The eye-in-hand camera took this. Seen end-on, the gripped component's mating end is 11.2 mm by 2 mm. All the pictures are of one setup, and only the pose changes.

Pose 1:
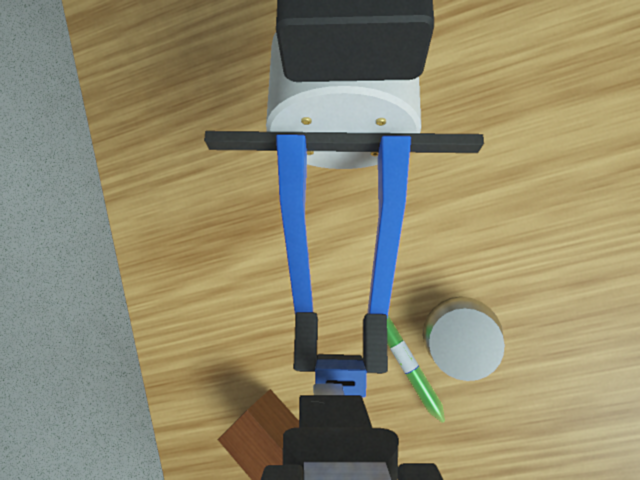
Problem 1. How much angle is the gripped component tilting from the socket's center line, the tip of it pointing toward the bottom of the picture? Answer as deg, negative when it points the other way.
-7
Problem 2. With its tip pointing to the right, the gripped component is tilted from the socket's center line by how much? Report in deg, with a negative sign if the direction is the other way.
-4

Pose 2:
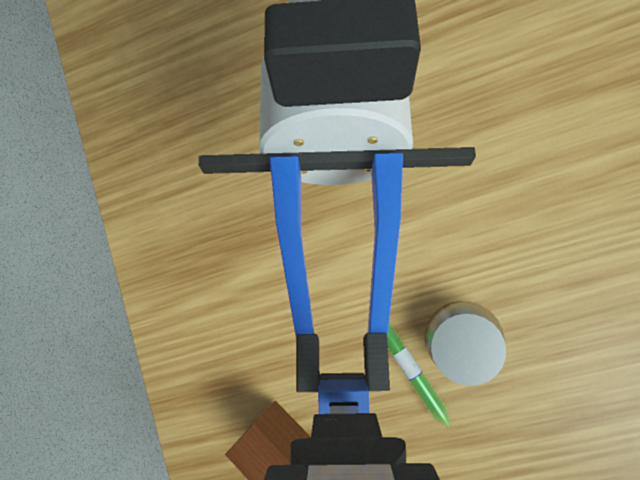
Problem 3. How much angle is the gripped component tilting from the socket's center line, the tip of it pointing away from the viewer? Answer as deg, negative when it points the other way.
0
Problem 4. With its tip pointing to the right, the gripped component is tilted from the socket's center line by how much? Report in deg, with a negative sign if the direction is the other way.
0

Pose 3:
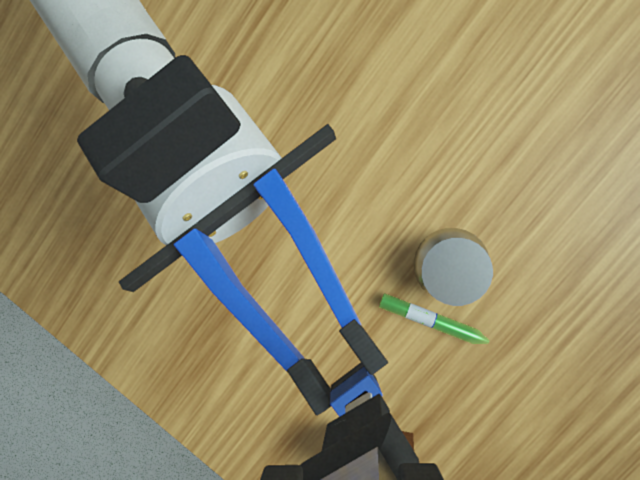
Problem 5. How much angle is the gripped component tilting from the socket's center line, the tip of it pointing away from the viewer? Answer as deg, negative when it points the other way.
-2
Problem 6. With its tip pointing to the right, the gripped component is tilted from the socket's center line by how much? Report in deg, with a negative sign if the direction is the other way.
4

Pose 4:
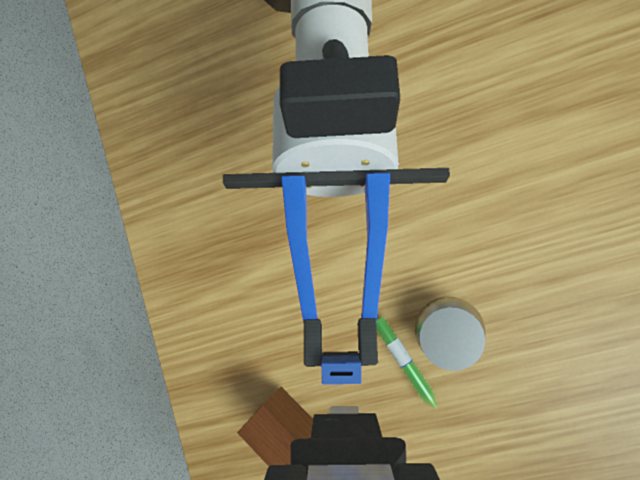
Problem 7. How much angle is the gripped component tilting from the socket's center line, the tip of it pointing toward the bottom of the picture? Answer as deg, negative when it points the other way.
0
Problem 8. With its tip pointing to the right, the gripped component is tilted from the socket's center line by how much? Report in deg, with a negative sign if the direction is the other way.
0

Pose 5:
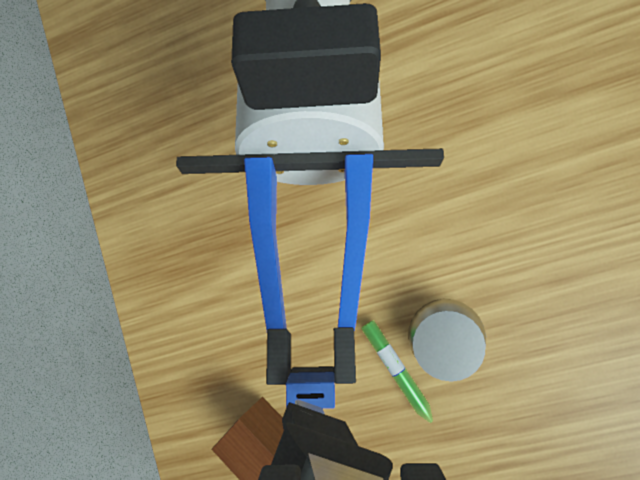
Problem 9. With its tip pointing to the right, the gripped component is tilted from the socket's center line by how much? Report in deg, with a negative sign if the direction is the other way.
-10

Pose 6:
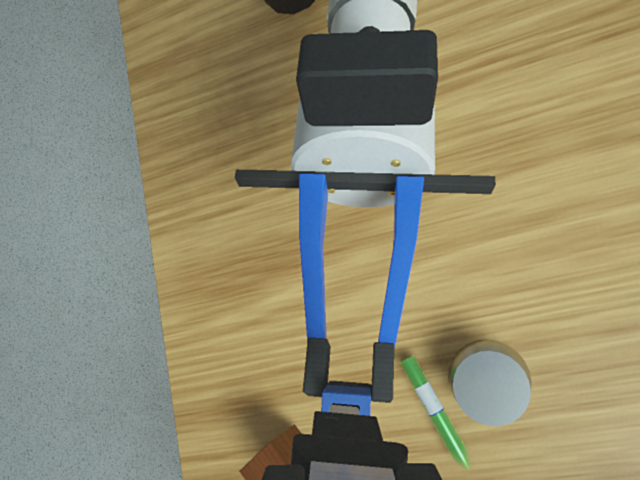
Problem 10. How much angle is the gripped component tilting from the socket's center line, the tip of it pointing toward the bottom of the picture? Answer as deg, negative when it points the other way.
-5
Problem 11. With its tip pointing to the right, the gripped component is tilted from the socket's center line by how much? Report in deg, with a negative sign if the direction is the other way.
-5

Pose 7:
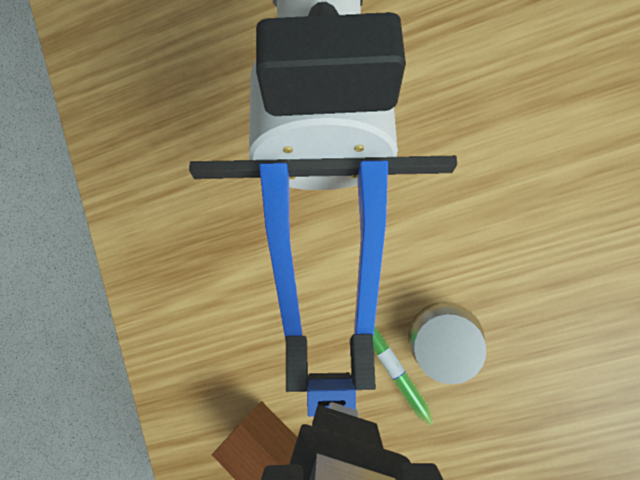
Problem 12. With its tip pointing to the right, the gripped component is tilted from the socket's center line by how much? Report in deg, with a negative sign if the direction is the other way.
2

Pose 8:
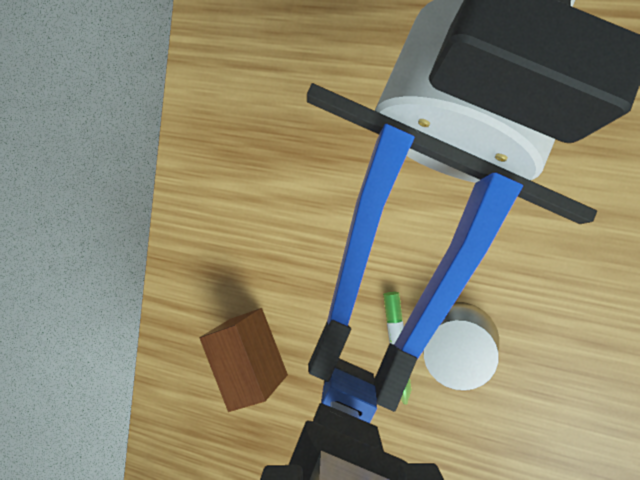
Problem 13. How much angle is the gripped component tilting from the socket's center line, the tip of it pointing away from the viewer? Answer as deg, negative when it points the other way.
12
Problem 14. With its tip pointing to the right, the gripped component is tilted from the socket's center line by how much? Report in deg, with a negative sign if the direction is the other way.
-2
